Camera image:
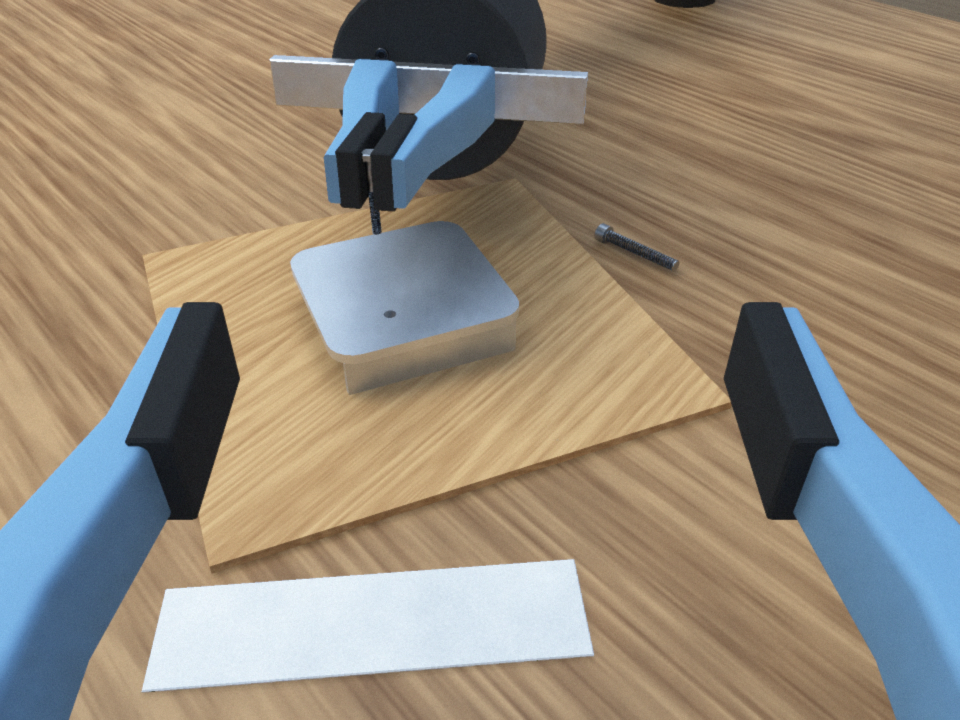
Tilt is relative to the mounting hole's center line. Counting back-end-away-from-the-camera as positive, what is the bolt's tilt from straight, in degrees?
2.0 degrees
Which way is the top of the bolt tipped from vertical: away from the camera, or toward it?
away
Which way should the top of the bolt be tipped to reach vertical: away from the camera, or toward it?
toward
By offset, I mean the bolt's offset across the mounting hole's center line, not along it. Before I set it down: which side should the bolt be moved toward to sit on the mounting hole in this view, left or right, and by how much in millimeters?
Right, 1.7 millimeters
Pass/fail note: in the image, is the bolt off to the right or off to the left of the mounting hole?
Off to the left
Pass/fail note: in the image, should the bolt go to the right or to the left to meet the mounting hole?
To the right
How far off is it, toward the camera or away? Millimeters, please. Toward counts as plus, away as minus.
+4.3 mm
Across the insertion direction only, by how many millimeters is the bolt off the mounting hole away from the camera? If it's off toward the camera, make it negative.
-4.3 mm
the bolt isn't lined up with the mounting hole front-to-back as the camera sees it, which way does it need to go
back, away from the camera
